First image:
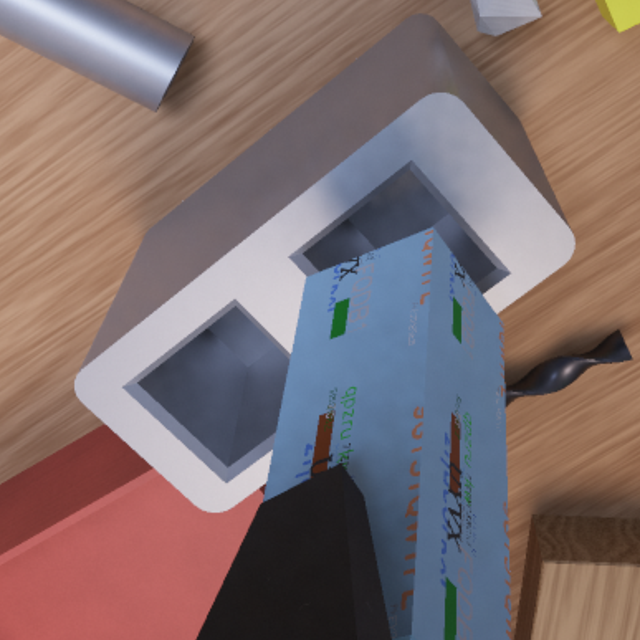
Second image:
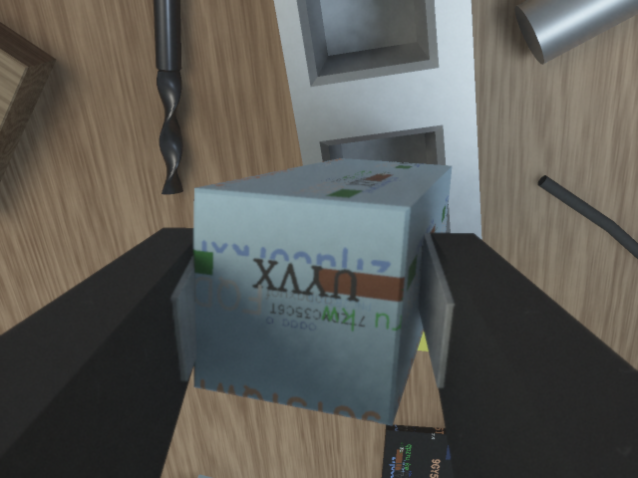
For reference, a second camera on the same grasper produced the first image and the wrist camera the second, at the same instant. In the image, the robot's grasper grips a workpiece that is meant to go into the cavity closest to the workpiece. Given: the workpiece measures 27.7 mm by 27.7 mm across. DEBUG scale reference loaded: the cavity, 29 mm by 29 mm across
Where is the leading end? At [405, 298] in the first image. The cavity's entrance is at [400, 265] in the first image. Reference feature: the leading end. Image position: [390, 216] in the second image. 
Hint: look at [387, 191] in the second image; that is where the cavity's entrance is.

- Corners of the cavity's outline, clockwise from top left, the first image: [301, 257], [410, 172], [498, 272], [391, 351]
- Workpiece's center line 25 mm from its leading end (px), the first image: [397, 402]
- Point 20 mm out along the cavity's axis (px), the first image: [404, 311]
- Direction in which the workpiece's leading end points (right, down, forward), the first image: [0.07, -0.60, 0.80]
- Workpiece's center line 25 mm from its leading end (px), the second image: [371, 234]
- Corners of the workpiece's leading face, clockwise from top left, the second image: [342, 160], [449, 167], [439, 274], [337, 262]
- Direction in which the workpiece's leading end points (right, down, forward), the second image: [0.28, -0.18, 0.94]
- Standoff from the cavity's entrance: 16.6 mm
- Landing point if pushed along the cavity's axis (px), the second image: [388, 193]
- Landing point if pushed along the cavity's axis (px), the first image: [402, 261]

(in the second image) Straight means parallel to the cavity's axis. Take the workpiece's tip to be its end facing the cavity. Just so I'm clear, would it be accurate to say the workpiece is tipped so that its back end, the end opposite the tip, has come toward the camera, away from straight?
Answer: Yes

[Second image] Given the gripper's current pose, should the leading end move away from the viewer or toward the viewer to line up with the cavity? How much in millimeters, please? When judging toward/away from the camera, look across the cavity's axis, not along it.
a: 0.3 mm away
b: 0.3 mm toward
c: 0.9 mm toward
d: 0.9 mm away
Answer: c

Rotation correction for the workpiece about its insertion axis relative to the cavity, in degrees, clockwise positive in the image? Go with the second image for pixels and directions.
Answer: -9

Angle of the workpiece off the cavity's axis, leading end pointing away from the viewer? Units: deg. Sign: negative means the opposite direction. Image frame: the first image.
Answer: -17

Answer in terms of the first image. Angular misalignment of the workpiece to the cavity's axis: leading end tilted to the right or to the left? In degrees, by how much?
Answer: 7 degrees right

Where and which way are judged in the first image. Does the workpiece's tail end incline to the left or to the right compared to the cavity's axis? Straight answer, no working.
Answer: Left
